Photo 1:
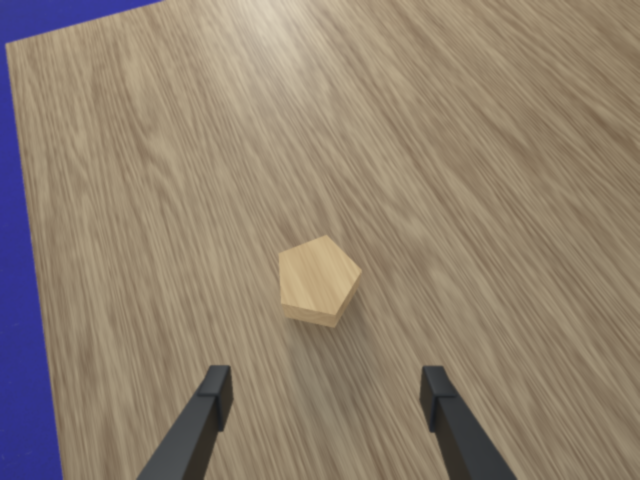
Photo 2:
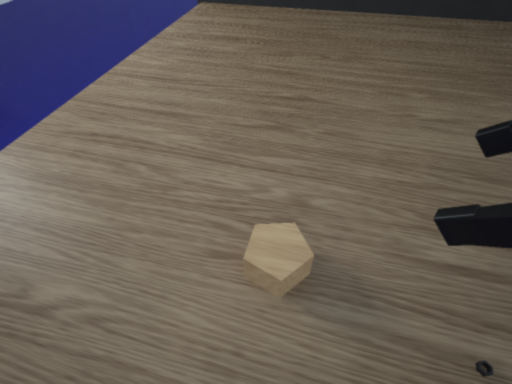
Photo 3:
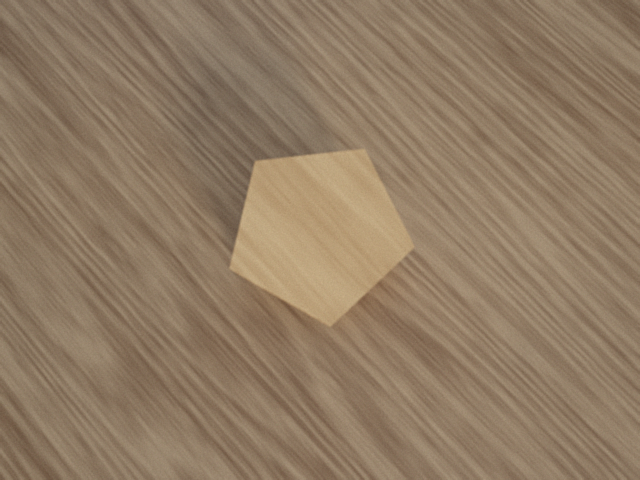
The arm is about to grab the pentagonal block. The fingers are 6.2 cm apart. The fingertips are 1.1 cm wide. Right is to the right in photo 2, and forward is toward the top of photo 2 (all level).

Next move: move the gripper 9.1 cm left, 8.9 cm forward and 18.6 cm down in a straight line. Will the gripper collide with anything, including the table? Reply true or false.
true
